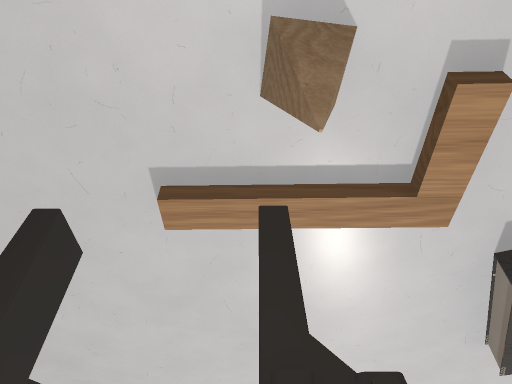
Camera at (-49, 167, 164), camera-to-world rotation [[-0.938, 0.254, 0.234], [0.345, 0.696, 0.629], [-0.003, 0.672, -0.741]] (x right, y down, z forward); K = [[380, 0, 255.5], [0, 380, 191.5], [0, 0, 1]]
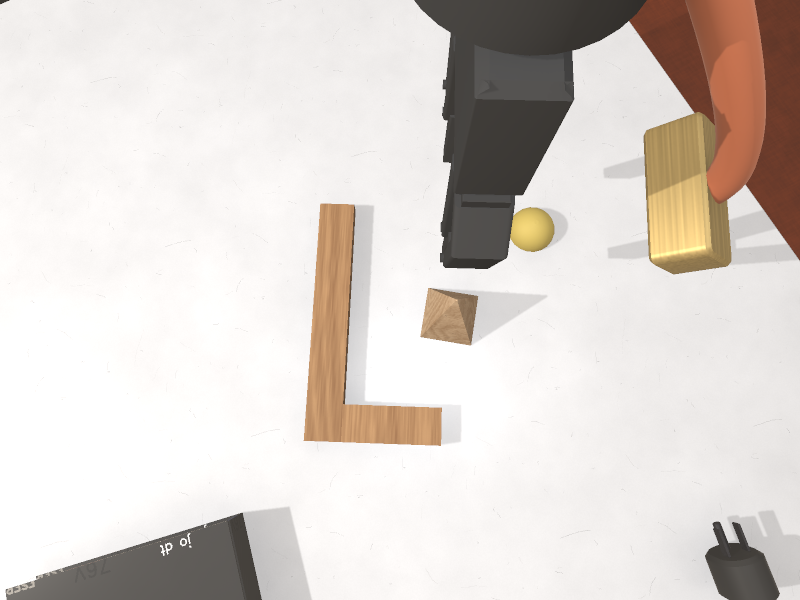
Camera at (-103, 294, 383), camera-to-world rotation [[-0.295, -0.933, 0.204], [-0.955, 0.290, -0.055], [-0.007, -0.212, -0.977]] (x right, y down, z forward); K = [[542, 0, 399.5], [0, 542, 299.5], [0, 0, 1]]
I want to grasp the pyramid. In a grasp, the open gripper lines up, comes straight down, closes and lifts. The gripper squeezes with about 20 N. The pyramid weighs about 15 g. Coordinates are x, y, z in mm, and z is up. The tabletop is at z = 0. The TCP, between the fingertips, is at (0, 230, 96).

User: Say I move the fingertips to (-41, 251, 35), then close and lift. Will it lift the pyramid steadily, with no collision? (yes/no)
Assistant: yes

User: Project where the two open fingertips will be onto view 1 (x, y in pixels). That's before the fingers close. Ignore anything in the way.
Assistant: (248, 123) and (375, 121)

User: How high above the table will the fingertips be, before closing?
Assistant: 35 mm

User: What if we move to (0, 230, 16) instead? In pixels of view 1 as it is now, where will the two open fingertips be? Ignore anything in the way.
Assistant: (140, 90) and (258, 87)

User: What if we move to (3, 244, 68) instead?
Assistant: (120, 197) and (265, 195)
